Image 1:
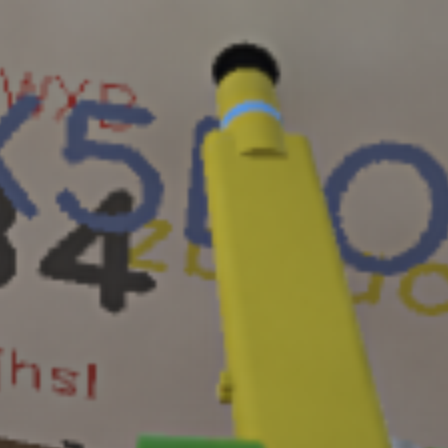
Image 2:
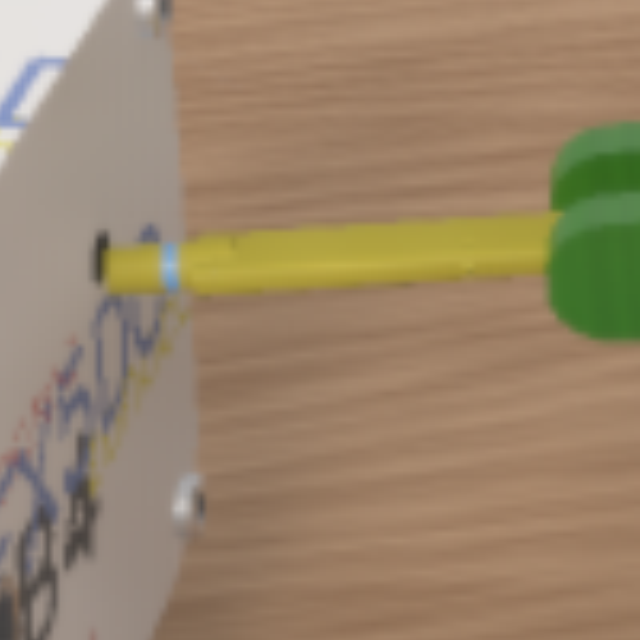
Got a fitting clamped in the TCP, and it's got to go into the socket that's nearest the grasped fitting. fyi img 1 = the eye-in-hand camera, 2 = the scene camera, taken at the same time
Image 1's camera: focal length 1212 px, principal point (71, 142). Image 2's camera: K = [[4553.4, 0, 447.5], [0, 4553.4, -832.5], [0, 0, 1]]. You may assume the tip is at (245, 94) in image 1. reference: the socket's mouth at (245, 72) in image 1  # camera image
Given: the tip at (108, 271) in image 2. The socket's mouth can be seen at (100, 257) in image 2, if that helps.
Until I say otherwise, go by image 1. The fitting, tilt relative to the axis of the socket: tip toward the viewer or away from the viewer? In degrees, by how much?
away, 4°

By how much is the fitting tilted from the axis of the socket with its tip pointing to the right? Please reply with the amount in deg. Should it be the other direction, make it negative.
-10

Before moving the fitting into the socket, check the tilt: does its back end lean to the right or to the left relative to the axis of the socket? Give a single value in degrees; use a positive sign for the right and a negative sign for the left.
10

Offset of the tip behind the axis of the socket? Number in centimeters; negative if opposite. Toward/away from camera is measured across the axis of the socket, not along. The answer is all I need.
0.13

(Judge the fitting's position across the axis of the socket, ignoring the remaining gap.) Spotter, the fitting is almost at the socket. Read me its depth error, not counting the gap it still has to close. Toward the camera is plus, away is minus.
-1.3 mm

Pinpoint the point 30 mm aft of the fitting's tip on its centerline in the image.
(307, 417)

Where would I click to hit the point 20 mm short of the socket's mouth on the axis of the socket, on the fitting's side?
(206, 263)

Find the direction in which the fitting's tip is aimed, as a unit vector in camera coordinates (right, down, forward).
[0.03, -0.50, 0.86]

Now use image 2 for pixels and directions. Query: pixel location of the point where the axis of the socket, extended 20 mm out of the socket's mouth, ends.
(348, 279)

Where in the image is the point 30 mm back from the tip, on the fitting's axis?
(491, 246)

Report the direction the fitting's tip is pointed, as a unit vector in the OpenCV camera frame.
[-0.99, 0.08, 0.08]

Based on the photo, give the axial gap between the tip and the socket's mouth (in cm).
0.05 cm

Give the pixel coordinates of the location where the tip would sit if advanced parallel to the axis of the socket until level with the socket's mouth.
(102, 271)

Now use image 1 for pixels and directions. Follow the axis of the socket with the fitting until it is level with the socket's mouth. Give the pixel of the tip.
(246, 90)
